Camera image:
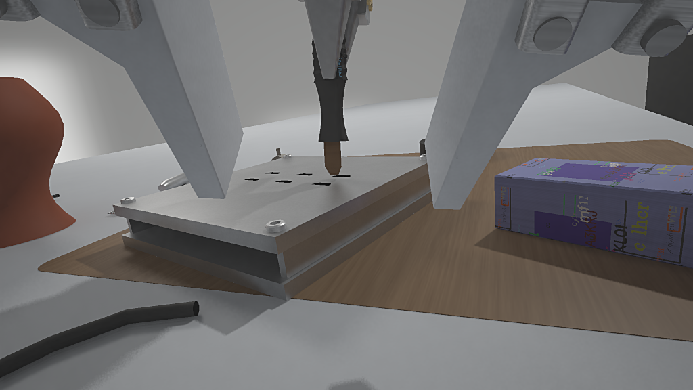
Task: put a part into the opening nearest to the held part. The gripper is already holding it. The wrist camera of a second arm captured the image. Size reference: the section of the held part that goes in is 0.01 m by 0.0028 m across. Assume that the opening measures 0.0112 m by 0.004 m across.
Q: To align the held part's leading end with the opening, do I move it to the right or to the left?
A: Right
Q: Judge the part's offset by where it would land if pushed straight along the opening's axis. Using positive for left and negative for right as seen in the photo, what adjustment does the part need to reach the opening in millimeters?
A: -3.7 mm
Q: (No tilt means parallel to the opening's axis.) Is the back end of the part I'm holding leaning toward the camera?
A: No.
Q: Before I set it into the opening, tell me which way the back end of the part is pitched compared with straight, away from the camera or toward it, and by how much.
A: Away from the camera by 6°
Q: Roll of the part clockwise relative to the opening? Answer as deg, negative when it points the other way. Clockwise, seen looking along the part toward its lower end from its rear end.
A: -3
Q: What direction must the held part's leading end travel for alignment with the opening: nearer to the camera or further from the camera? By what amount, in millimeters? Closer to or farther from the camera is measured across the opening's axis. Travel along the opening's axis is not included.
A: Can't tell exactly from this view: probably between 2.0 mm nearer and 9.0 mm further. A closer look or another angle would help.
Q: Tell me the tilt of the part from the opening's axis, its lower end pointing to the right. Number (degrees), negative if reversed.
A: -5
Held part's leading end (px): x=334, y=174
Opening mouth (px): x=342, y=176
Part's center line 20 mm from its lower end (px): x=332, y=133
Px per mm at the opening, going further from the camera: 0.4
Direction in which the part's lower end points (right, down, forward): [0.04, 0.99, 0.15]
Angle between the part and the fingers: 4°
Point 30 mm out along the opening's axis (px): x=334, y=115
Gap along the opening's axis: 2.0 mm
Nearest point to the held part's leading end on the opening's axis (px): x=341, y=172
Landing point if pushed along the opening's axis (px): x=335, y=178
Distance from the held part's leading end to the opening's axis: 5.1 mm
